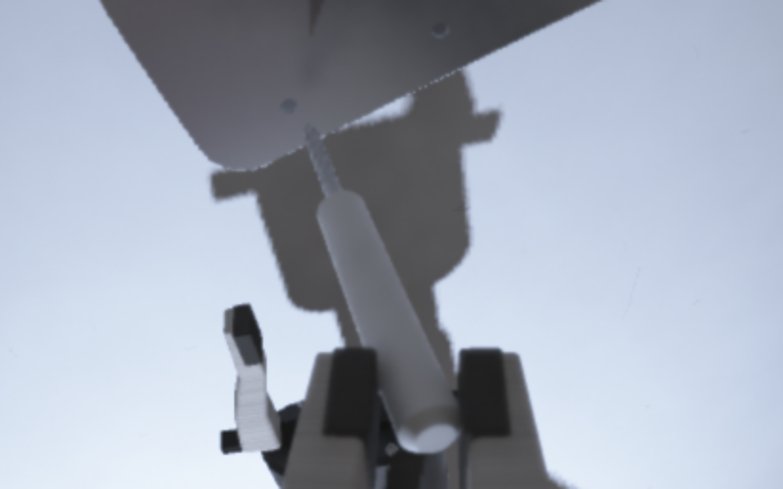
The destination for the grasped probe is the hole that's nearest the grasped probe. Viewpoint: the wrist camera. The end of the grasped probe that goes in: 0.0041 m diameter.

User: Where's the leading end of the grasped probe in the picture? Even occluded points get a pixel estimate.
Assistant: (307, 124)
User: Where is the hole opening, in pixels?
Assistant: (289, 106)
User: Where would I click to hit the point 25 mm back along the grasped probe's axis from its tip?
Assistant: (325, 171)
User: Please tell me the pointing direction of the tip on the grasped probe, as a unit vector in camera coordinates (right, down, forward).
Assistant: [-0.30, -0.46, 0.84]
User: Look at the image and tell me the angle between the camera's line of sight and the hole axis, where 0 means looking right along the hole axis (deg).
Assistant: 25
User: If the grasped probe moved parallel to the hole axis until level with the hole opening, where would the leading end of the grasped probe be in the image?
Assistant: (306, 104)
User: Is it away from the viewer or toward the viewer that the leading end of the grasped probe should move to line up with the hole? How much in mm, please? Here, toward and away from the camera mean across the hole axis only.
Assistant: 0.6 mm away
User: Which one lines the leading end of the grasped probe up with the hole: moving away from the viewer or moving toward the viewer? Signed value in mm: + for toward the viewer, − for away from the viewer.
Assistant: -0.6
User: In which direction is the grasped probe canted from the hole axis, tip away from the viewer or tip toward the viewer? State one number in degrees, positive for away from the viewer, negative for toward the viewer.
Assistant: +1
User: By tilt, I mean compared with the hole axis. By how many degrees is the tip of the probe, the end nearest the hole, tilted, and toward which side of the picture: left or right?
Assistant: 9° to the left
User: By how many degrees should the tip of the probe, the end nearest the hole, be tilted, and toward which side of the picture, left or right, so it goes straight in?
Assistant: 9° to the right
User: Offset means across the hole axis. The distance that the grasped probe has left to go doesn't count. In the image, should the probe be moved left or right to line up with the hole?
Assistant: Left
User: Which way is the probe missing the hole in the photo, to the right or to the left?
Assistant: It's missing it to the right.
